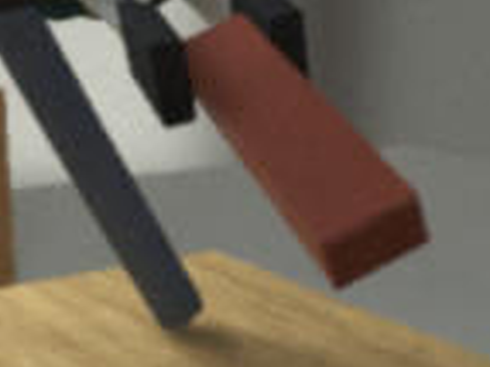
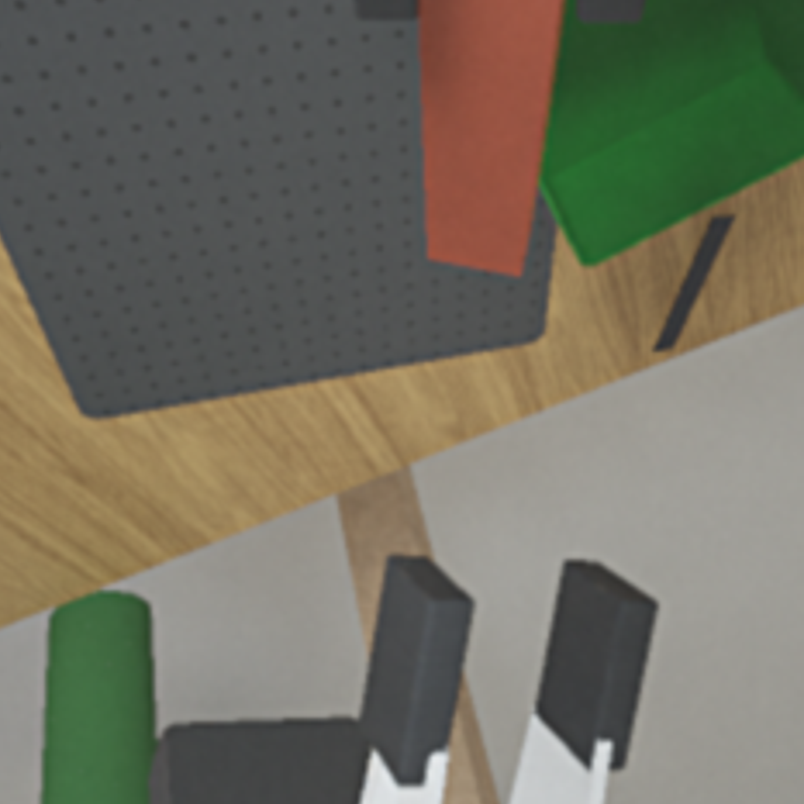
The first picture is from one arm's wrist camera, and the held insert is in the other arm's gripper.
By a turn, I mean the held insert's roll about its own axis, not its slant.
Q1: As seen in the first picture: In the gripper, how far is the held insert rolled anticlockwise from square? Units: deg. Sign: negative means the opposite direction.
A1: 12
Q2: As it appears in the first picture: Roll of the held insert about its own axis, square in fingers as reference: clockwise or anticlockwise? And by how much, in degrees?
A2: 12° anticlockwise
